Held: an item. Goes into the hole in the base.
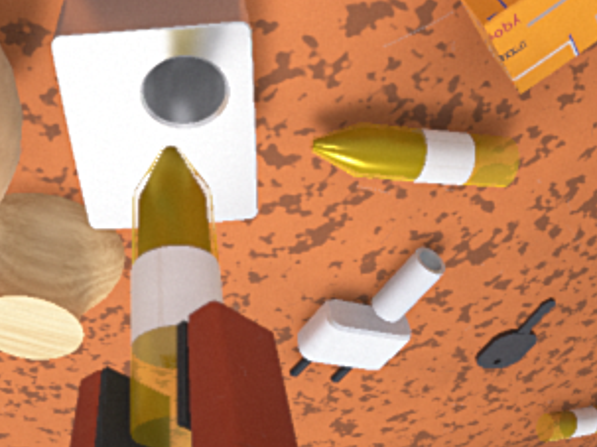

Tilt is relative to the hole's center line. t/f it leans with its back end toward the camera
false

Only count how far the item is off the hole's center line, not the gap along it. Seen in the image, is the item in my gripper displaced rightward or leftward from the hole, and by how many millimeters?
Leftward, 3.5 mm

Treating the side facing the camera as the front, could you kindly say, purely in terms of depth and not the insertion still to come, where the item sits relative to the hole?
Behind it

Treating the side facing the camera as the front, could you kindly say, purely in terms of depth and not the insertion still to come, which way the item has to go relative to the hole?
Toward the front

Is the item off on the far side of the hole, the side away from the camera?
Yes
